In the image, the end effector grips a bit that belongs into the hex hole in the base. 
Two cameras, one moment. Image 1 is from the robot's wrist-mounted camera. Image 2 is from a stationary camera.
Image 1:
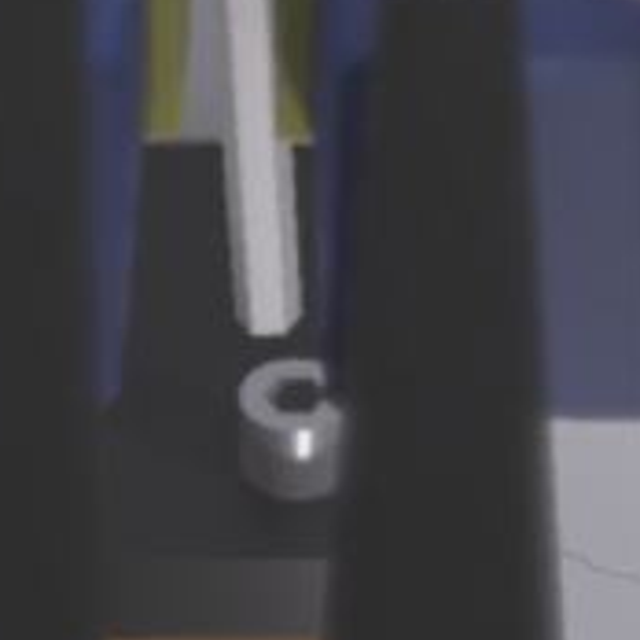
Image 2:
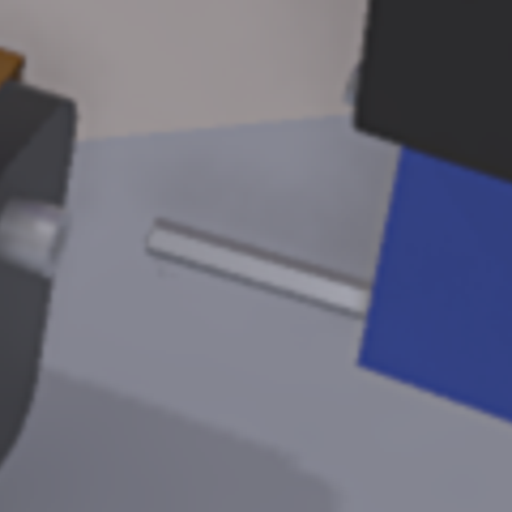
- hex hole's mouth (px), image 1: [295, 394]
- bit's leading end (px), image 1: [268, 319]
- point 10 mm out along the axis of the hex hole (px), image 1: [295, 292]
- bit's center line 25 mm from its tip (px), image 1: [249, 33]
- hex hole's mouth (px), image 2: [58, 244]
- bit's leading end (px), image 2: [150, 235]
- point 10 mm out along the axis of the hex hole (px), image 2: [134, 270]
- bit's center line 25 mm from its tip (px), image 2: [351, 296]
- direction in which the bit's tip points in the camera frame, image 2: [-0.88, -0.28, 0.38]
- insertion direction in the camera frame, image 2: [-0.86, -0.30, 0.41]
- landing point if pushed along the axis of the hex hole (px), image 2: [69, 207]
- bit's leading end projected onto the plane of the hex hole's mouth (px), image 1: [269, 430]
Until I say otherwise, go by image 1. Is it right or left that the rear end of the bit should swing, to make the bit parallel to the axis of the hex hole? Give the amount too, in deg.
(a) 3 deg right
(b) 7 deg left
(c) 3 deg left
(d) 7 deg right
a
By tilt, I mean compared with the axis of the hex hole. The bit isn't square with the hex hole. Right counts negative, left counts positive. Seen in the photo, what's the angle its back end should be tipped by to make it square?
-3°
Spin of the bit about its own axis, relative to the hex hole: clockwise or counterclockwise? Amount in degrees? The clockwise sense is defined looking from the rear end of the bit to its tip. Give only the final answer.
0 deg
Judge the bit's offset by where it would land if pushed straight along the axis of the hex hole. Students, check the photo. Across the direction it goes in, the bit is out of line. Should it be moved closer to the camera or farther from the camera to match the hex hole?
Farther
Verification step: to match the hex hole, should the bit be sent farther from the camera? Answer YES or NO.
YES
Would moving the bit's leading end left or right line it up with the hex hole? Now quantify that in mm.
right, 2.0 mm
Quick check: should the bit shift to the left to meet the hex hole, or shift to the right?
It should shift to the right.
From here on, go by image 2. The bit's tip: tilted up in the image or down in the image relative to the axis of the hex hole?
down
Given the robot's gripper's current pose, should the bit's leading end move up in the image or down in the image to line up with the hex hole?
down
